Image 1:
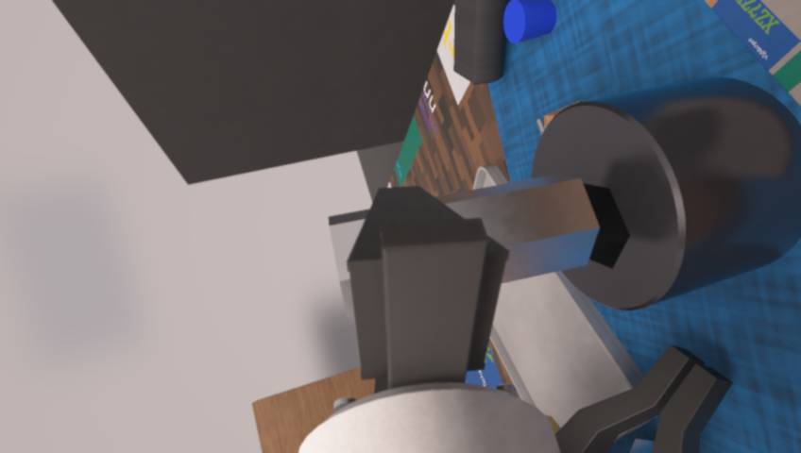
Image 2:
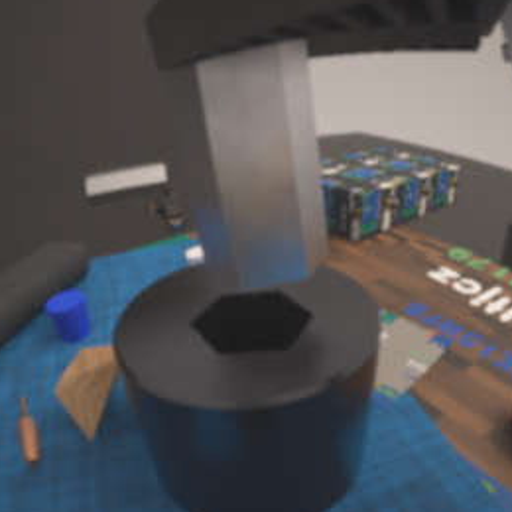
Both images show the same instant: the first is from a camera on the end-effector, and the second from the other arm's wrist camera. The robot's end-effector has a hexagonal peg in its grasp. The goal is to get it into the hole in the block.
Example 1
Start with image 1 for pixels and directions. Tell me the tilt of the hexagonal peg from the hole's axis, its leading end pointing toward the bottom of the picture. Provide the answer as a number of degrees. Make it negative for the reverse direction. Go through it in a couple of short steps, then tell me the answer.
Leading end at x=569, y=218
50 mm back along its center line: x=431, y=246
If it were straight, that would be at x=437, y=254
The difference has a component of 10.0 px toward the top of the picture
At about 3.06 px/mm, that's 10.0 / 3.06 = 3.3 mm
Its rear end leans asin(3.3 / 50) = 4° that way, so its leading end points toward the bottom of the picture
So: +4
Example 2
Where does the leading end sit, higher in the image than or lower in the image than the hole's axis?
higher
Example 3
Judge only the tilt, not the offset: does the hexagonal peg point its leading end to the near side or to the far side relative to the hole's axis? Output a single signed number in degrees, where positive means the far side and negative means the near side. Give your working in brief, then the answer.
If it were straight, the hexagonal peg would be seen about 56° from end-on
It's seen about 61° from end-on
Its rear end leans 61 - 56 = 5° to the far side, so its leading end points to the near side
So: -5
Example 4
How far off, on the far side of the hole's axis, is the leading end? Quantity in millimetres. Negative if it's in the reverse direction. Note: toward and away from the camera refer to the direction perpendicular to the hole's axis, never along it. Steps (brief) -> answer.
Image 1: leading end at x=569, y=218, hole at x=593, y=224
Image 2: leading end at x=267, y=261, hole at x=251, y=319
Let g be the gap along the axis, d the offset away from image 1's camera, and s the offset downward in image 1
s ≈ -4.4 mm
In image 1 it looks 6.6 mm out along the axis: 0.8 g + 0.6 d + 0.01 s = 6.6
In image 2 it looks 5.6 mm across the axis (right is positive): -0.93 d + 0.36 s = 5.6
Solving: g = 14.1 mm, d = -7.7 mm
So: -7.7
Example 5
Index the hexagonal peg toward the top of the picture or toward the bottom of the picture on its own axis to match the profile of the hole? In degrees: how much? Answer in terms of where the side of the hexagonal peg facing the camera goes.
down, 3°
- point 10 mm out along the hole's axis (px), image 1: x=570, y=230
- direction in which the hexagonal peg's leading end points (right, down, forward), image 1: [0.97, -0.19, 0.14]
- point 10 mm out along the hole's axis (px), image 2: x=249, y=287
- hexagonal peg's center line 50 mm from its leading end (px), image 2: x=237, y=75
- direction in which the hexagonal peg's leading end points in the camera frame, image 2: [0.11, 0.82, 0.56]
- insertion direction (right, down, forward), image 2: [-0.01, 0.82, 0.57]
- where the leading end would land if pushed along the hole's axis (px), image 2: x=270, y=305
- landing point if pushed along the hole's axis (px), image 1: x=603, y=209
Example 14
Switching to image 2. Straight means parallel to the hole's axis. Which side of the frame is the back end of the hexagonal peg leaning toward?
Left
